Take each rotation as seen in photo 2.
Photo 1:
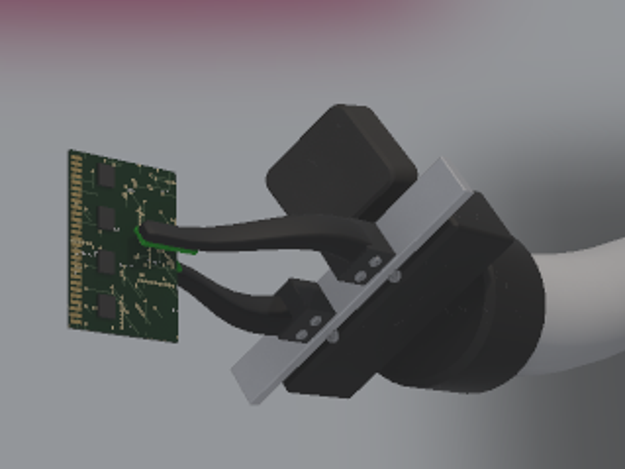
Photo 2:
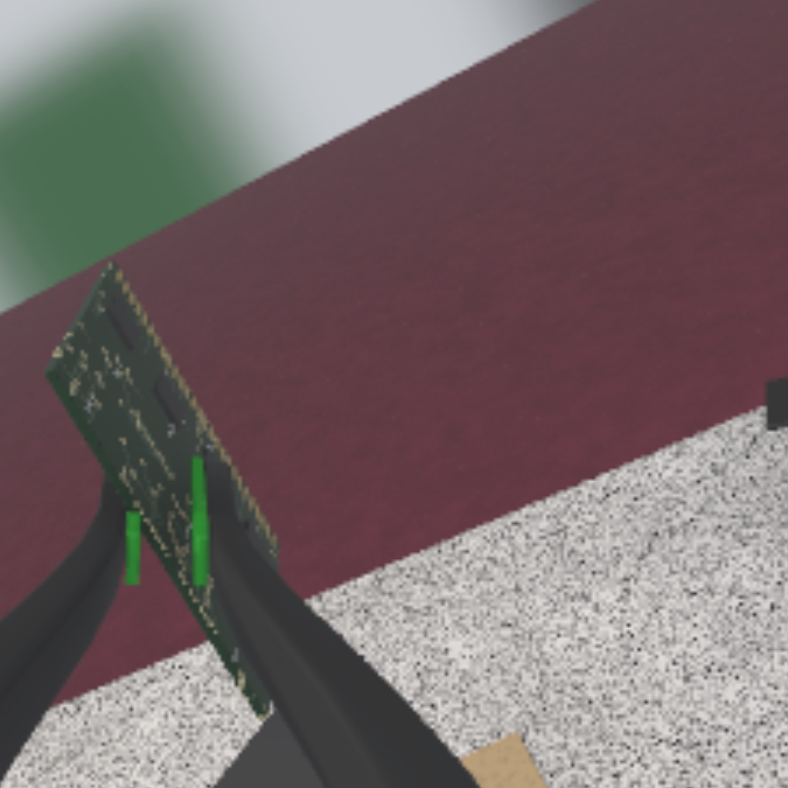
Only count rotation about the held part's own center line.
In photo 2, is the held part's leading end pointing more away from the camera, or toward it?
away

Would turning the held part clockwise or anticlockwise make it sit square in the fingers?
clockwise
